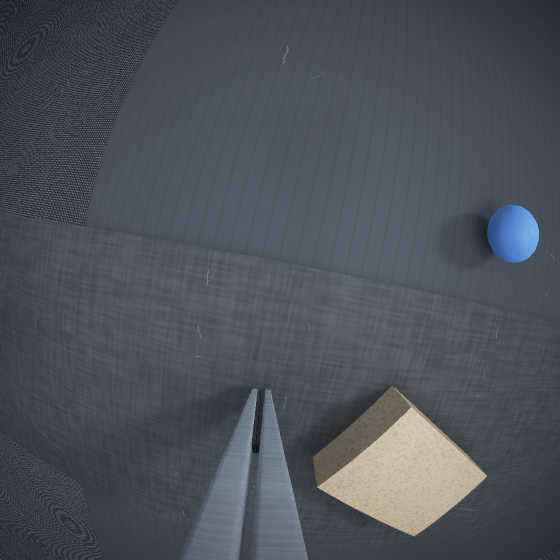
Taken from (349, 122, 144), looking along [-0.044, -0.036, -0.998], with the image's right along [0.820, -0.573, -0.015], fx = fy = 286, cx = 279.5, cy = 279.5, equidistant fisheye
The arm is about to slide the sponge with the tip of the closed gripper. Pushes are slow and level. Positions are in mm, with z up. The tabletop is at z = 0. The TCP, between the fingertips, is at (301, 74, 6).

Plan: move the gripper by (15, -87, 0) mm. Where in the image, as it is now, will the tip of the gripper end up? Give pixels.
(363, 476)

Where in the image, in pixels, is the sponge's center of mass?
(407, 472)

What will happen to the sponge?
It slides, and turns counterclockwise by about 25° (seen from above).

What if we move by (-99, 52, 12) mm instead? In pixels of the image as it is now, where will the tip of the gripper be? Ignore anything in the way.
(80, 401)

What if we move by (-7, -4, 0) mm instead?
(254, 404)
